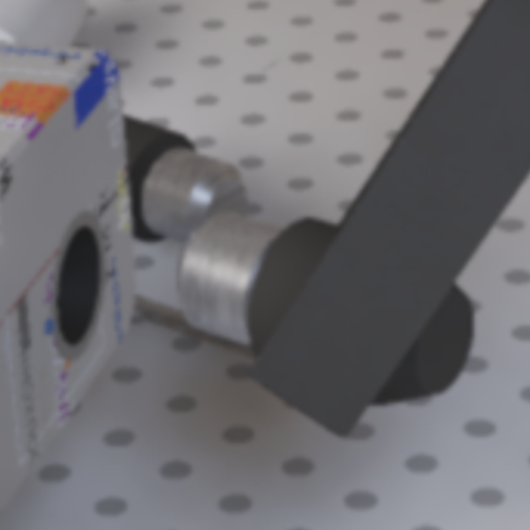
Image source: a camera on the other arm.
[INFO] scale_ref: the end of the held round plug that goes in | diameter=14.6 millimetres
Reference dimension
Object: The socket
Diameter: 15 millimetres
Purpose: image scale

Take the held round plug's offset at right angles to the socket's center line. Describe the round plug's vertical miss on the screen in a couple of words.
Too far up

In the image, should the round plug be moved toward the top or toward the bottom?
Bottom

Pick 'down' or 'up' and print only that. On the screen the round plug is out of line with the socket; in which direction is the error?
up

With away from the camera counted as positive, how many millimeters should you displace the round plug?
2.7 mm

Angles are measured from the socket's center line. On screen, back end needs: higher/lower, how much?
Higher, 8.7°

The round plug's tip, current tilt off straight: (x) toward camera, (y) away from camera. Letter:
y

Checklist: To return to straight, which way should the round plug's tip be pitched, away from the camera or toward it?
The tip should be pitched 16.5° toward the camera.
